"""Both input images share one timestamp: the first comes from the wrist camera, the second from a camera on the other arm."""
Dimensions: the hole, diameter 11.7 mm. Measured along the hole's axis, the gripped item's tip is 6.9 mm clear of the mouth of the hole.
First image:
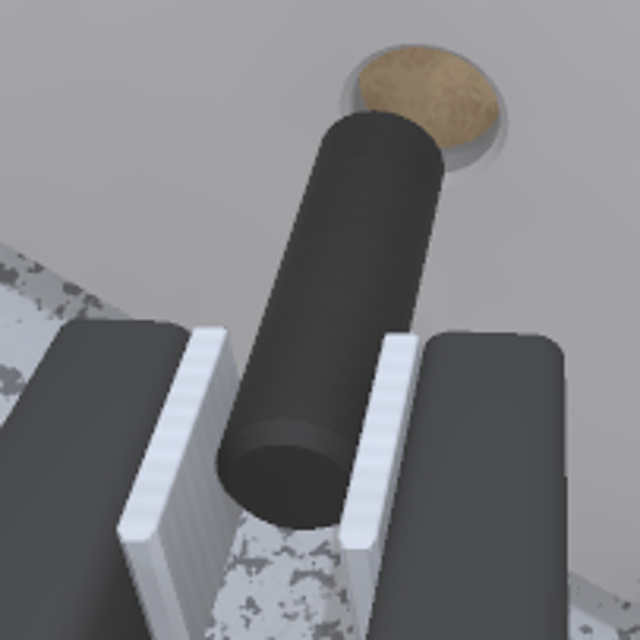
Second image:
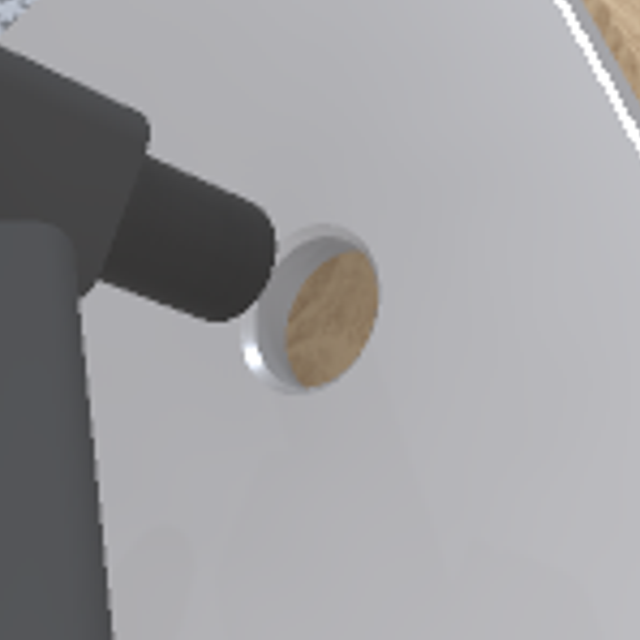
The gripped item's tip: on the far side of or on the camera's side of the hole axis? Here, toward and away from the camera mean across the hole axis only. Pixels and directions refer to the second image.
far side
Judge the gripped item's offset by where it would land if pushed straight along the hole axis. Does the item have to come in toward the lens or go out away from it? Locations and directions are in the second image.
in
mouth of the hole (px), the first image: (424,118)
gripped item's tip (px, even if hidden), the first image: (383,155)
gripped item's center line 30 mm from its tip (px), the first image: (304,444)
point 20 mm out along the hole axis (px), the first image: (384,279)
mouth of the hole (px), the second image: (308,309)
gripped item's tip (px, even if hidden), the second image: (235,264)
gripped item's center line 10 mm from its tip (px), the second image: (141,225)
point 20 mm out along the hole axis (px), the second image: (123,233)
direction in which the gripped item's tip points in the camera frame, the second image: [0.73, 0.27, 0.63]
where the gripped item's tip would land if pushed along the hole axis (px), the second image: (295,289)
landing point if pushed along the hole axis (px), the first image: (397,105)
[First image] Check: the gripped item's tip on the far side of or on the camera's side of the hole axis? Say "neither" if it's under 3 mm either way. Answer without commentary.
neither
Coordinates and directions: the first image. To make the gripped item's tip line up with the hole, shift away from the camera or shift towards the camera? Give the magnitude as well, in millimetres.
0 mm
